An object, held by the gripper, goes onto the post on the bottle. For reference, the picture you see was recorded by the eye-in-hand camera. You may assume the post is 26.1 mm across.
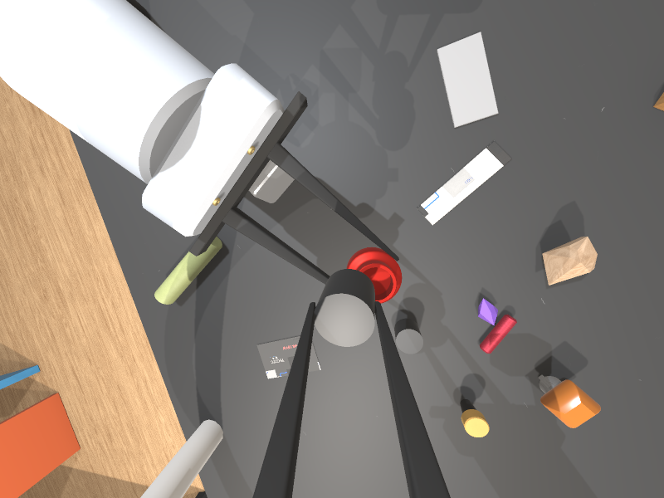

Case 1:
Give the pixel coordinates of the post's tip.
(375, 284)
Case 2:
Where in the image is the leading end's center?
(349, 291)
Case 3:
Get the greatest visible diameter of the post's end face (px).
41
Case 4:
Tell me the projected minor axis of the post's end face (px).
39
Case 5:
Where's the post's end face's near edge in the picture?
(372, 264)
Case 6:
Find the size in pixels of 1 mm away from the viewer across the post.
1.6
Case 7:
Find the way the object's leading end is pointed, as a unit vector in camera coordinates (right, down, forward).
[0.19, -0.30, 0.94]
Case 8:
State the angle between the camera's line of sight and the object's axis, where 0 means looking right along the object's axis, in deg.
29
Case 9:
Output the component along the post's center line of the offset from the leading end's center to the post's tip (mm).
4
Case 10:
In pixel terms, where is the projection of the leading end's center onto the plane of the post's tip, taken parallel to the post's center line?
(349, 289)
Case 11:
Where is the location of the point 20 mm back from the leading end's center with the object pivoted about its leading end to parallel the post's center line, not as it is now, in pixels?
(349, 304)
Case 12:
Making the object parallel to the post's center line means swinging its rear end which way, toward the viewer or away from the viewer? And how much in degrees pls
8 degrees toward
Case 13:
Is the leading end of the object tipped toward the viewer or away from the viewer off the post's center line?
Toward
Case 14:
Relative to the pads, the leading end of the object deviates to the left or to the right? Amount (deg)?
8 degrees right
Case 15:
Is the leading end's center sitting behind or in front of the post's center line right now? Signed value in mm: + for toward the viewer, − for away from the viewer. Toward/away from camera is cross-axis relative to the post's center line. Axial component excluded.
-1
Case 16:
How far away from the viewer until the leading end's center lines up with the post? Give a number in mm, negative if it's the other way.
-1
